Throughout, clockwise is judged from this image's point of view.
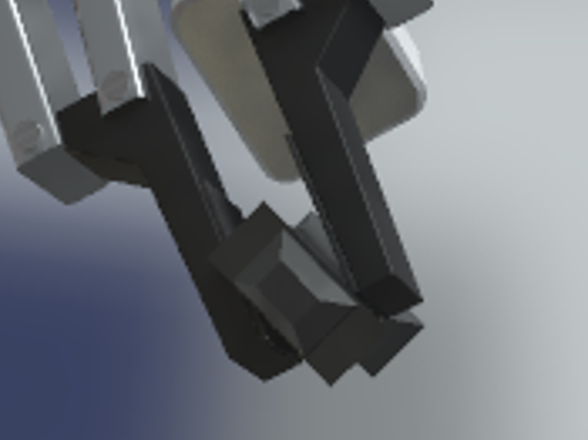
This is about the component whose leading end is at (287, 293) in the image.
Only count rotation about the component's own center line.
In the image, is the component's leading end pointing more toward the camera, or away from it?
toward
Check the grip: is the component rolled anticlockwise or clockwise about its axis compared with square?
anticlockwise
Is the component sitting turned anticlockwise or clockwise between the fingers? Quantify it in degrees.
17.6 degrees anticlockwise
